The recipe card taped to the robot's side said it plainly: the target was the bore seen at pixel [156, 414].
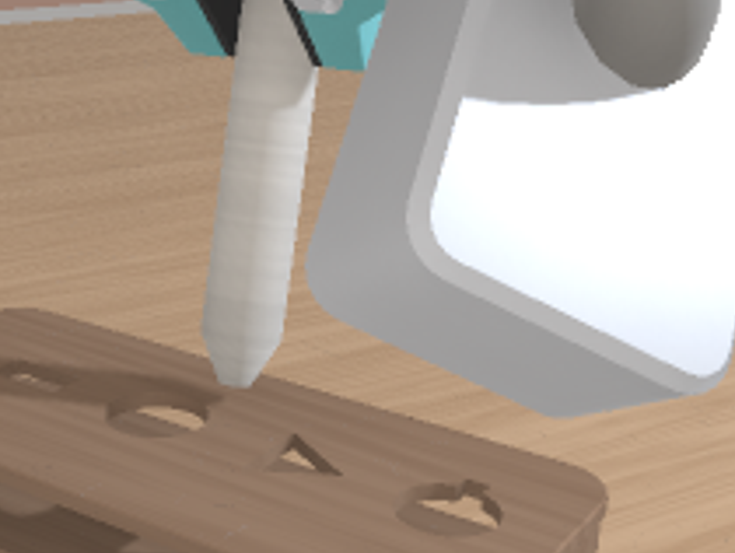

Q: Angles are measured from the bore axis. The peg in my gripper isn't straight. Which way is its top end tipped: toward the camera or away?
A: Away from the camera.
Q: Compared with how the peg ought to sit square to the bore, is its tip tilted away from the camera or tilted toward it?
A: Toward it
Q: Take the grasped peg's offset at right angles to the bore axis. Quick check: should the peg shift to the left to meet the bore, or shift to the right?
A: It should shift to the left.
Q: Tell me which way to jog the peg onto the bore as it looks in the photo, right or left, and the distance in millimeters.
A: Left, 13 millimeters
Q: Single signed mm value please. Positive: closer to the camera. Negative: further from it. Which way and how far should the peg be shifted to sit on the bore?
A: 6
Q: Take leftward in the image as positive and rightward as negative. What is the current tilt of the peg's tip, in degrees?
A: 7°
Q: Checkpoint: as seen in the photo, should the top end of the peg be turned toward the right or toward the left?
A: left
